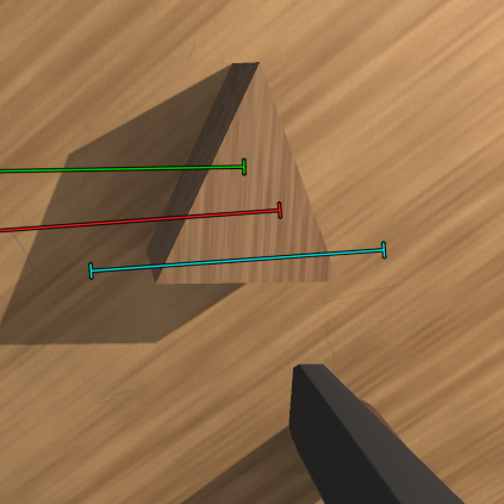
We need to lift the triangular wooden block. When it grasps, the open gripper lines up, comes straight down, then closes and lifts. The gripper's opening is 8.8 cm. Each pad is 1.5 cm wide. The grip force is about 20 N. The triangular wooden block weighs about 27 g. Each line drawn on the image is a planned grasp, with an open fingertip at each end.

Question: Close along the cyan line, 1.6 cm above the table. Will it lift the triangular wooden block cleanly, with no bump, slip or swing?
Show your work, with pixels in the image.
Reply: Open fingertips: (91, 270) and (383, 249)
Way in: clear.
The fingers overlap it by 1.4 cm from their tips.
Width at the pads: 5.0 cm
Once gripped, the pads press on it head-on.
Weight: about 27 g
Center of mass: (237, 201), 1.8 cm horizontally from the middle of where it's gripped
The pads can hold that.
Answer: Yes
